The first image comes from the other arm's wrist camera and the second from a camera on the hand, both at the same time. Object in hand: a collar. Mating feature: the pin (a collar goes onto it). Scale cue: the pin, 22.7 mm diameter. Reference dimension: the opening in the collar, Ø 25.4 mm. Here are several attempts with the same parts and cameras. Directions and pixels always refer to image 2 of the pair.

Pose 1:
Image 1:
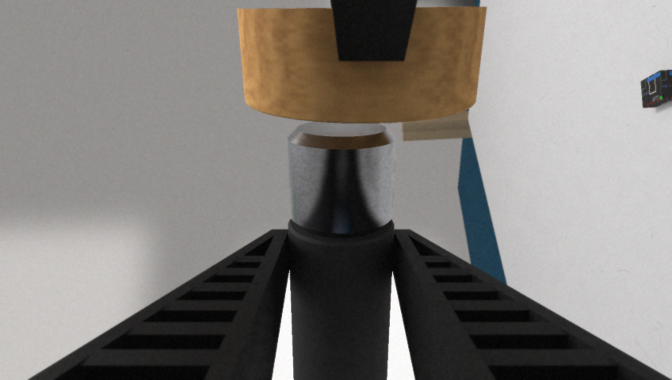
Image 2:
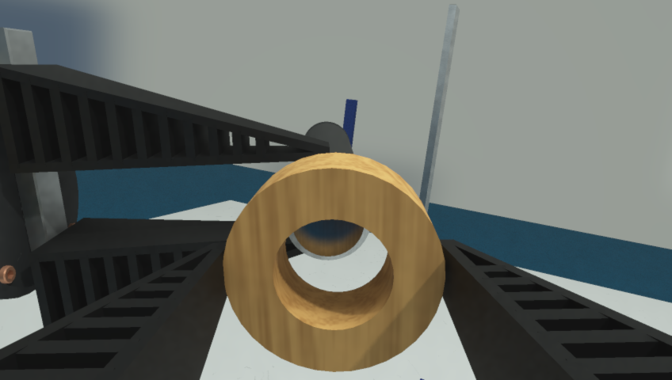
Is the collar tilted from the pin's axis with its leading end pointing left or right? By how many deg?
4.0 degrees right

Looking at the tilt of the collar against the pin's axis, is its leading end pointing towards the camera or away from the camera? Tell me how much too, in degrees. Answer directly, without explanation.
0.6 degrees away

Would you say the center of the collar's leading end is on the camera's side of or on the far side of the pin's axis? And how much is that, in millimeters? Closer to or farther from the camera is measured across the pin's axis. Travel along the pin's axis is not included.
3.7 mm to the far side
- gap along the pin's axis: 6.1 mm

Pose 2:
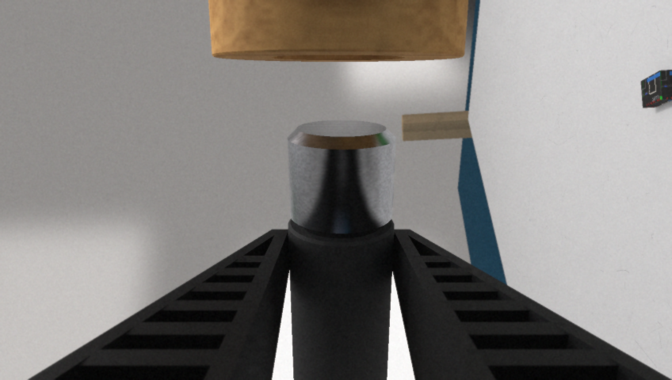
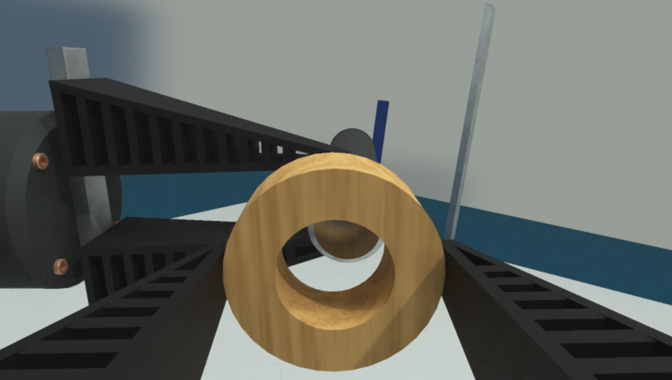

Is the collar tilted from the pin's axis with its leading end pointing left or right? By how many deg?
4.1 degrees left

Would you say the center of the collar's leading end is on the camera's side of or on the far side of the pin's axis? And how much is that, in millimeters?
0.5 mm to the camera's side
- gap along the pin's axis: 14.0 mm

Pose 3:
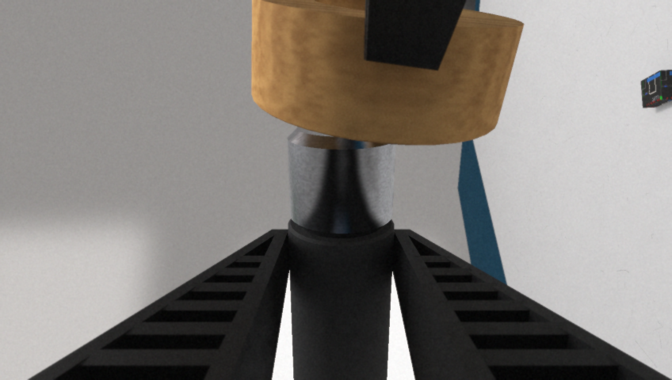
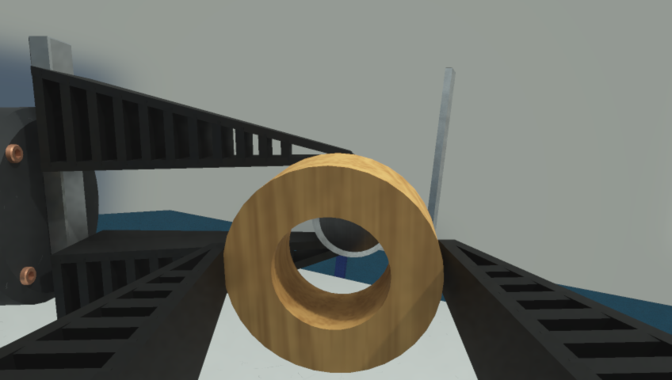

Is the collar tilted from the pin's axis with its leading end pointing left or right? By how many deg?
8.5 degrees right

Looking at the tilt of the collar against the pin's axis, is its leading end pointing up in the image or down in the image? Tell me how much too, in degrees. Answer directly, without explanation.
5.2 degrees up

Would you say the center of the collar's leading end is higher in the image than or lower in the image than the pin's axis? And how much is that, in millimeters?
6.1 mm lower
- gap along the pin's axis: 6.0 mm

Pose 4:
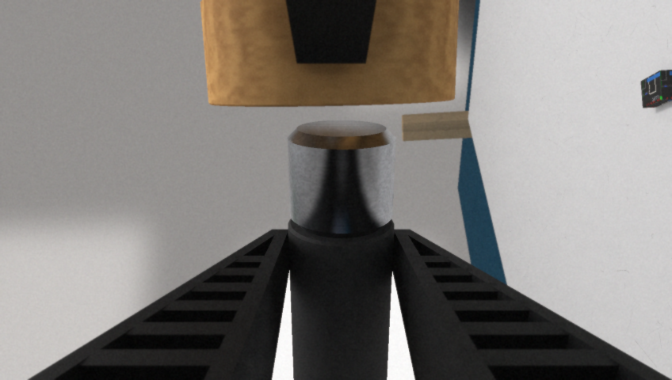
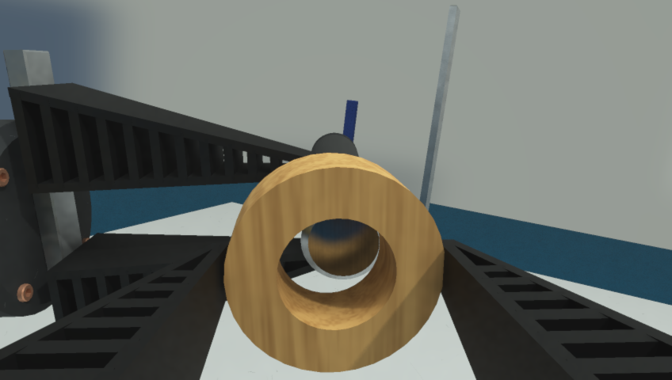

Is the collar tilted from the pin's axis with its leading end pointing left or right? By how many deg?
5.3 degrees left

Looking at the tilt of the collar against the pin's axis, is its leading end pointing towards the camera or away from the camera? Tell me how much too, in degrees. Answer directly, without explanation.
0.8 degrees away

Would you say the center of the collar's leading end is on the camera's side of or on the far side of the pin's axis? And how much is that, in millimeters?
2.2 mm to the camera's side
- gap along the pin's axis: 6.0 mm

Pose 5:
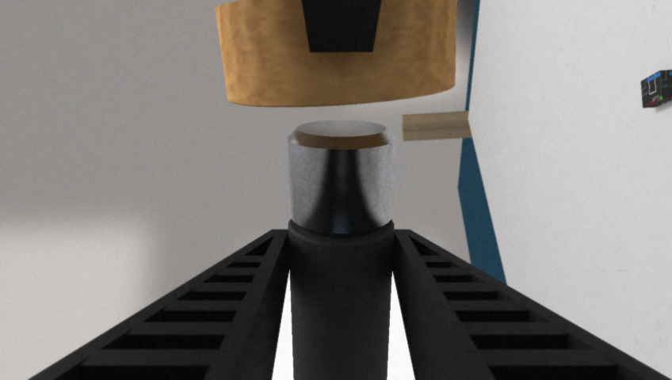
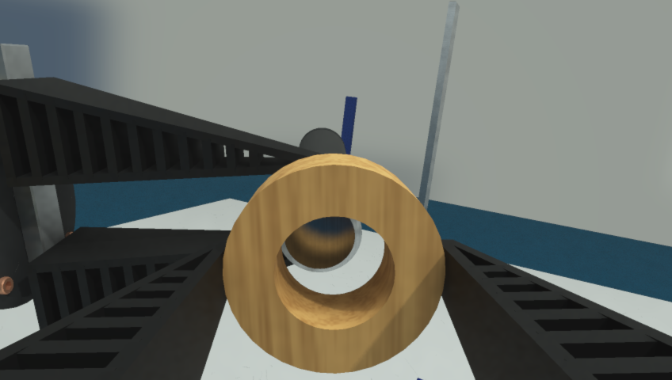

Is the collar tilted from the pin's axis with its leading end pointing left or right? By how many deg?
0.1 degrees right

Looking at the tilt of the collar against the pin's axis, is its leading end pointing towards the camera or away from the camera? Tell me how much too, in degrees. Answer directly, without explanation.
3.7 degrees away

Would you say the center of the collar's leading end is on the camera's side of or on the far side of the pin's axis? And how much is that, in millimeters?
0.2 mm to the camera's side
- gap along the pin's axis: 7.3 mm

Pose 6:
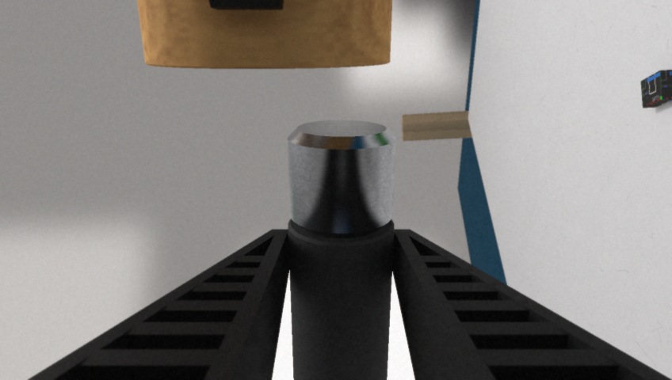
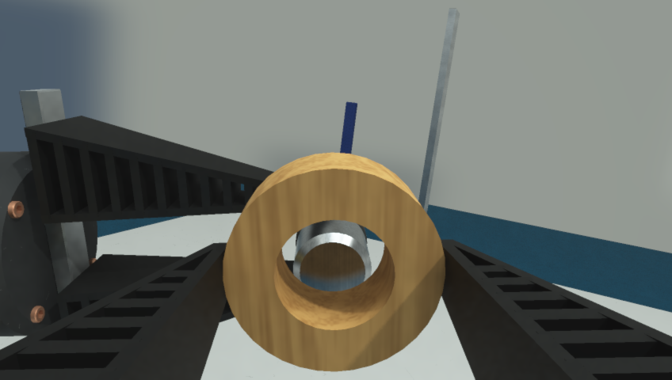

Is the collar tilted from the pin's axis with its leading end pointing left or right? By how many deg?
0.0 degrees

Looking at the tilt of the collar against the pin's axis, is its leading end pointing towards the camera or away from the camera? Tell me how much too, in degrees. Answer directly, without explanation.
0.0 degrees

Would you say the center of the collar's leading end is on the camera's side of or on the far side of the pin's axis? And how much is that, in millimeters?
13.9 mm to the camera's side
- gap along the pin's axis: 13.1 mm
